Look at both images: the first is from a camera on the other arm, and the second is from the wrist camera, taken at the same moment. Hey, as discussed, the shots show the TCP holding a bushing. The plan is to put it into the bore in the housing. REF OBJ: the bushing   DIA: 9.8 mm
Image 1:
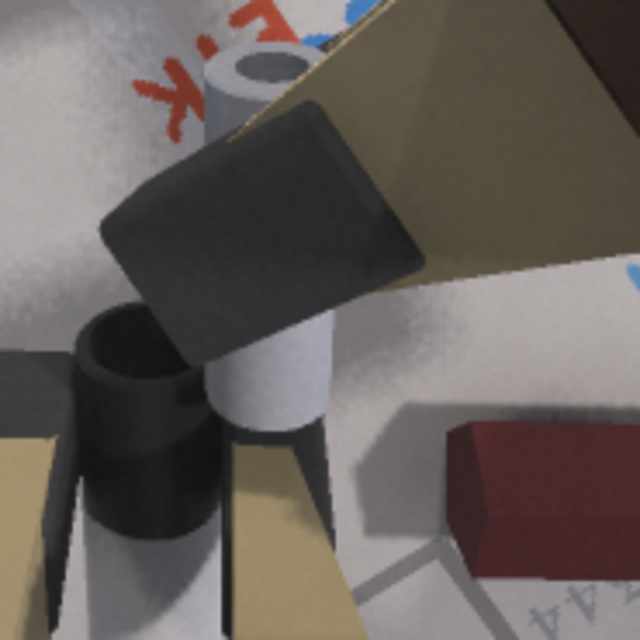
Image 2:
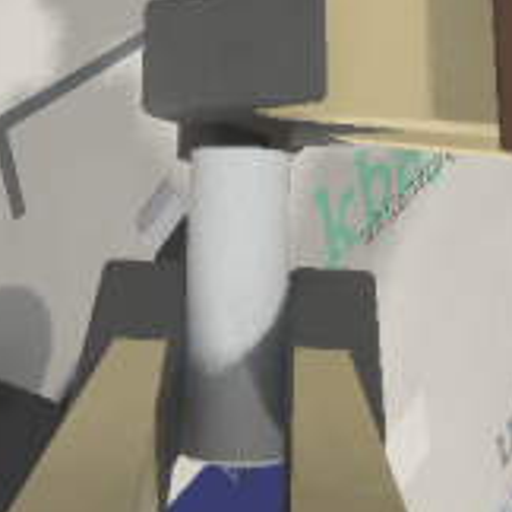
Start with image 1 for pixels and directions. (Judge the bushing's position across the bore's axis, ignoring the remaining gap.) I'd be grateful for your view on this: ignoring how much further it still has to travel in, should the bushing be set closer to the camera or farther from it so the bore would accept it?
farther
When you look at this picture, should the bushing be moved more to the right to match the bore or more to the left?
left
